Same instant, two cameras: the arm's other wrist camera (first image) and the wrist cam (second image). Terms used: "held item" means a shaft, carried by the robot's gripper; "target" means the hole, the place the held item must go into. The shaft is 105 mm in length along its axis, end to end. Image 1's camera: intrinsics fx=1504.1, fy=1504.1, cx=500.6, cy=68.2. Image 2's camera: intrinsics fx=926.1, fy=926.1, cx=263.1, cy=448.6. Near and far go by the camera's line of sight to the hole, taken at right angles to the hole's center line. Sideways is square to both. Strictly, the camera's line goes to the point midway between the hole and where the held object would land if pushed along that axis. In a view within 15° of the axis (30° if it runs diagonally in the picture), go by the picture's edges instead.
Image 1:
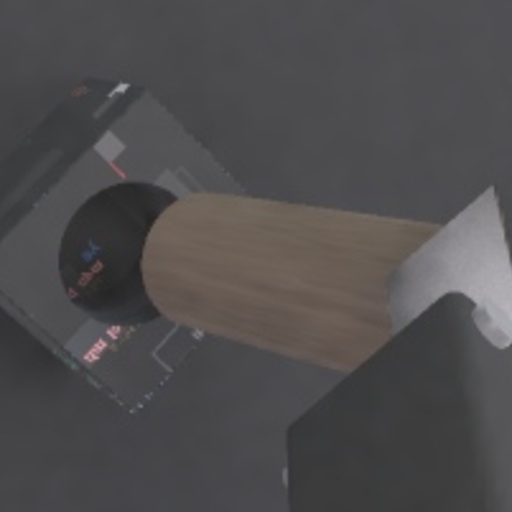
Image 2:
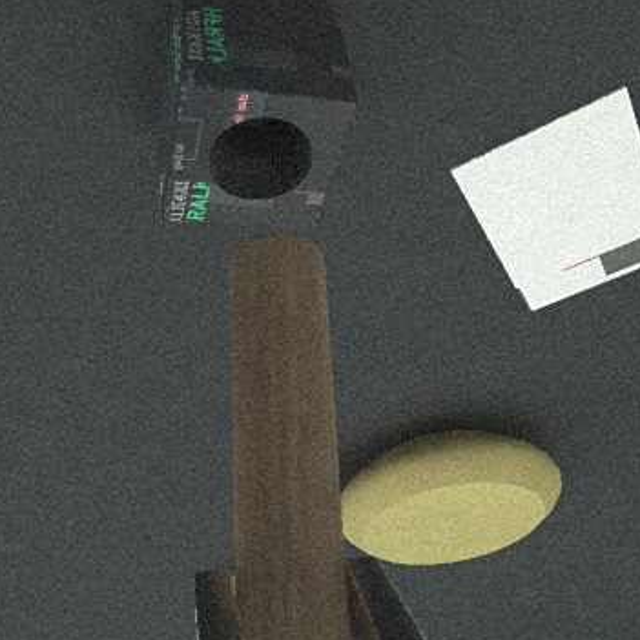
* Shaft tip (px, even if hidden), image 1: (200, 258)
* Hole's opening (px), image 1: (131, 254)
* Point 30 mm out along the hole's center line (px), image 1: (193, 281)
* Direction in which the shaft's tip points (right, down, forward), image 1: [-0.64, -0.01, 0.77]
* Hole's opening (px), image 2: (260, 160)
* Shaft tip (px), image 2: (277, 260)
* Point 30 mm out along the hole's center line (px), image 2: (272, 248)
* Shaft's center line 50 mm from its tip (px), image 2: (285, 447)
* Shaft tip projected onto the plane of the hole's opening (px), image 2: (265, 171)
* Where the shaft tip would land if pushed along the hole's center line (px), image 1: (137, 233)

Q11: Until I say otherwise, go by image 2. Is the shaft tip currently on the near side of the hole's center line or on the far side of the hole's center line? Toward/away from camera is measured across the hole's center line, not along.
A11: Far side

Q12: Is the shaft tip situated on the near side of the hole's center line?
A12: No

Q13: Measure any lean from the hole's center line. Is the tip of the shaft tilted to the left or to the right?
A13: The tip is tilted to the right.

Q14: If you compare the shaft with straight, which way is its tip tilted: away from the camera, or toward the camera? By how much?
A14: Toward the camera, 5 degrees

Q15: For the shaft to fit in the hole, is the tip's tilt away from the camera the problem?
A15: No

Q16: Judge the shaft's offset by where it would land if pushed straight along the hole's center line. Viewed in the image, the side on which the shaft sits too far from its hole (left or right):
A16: Right

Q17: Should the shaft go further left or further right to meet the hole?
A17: left

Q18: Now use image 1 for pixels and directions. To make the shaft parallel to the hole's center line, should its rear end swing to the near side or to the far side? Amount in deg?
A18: Near side, 5 degrees

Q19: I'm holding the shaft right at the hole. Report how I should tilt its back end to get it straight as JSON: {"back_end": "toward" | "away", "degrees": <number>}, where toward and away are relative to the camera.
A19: {"back_end": "toward", "degrees": 5}
